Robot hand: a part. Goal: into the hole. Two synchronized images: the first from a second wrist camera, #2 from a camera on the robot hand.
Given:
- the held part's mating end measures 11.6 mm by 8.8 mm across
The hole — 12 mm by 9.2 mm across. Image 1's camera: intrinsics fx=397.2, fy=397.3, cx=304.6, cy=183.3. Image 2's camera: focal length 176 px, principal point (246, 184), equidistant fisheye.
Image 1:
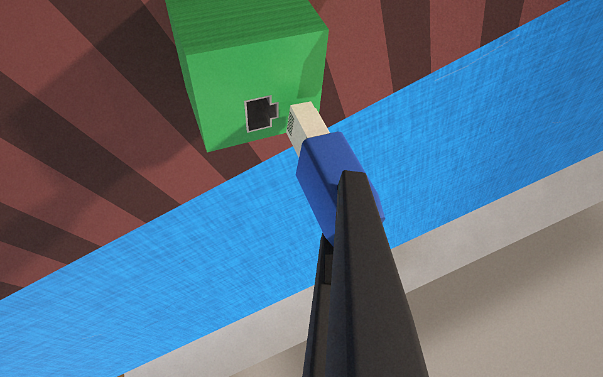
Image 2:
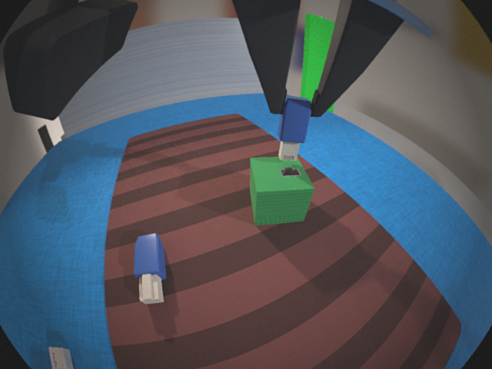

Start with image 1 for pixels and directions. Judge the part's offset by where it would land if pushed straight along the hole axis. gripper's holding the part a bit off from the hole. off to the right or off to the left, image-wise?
to the right

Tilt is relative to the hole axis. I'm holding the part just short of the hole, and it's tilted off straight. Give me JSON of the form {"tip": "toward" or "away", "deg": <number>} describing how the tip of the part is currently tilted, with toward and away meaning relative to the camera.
{"tip": "toward", "deg": 2}

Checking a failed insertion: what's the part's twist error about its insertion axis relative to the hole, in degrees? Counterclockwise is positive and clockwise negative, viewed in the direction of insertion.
-4°

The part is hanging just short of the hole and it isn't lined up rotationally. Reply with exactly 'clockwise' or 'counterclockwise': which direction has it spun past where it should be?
clockwise

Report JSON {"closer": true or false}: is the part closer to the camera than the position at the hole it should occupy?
{"closer": false}
